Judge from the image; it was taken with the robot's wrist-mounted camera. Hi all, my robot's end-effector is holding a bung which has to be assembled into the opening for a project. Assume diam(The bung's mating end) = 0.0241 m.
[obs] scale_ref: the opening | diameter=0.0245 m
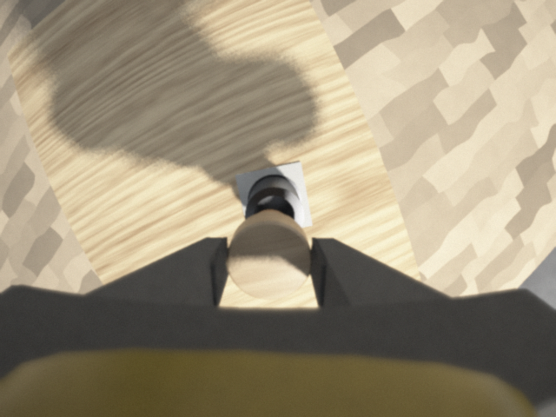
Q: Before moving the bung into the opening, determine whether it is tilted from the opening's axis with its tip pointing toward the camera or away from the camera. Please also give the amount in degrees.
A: 0 deg
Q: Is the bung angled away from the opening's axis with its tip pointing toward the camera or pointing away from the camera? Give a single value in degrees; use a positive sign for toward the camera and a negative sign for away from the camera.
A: 0
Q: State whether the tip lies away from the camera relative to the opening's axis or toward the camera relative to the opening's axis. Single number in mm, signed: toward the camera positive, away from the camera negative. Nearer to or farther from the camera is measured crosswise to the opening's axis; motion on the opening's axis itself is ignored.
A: -0.7
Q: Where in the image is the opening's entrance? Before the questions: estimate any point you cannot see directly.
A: (274, 216)
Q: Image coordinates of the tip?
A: (270, 230)
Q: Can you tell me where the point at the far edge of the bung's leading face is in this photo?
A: (269, 250)
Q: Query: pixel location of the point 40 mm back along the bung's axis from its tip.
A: (269, 261)
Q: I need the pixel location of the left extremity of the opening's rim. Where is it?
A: (253, 215)
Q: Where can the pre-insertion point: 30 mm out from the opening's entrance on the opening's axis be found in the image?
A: (274, 231)
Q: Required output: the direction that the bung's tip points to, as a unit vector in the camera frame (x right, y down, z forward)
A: [-0.02, -0.24, 0.97]
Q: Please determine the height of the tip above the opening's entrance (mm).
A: 25.2 mm
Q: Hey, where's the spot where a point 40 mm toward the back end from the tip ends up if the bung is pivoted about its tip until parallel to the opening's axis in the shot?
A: (268, 261)
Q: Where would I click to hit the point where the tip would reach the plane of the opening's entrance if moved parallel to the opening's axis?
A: (270, 217)
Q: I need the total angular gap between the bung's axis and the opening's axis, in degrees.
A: 0 deg
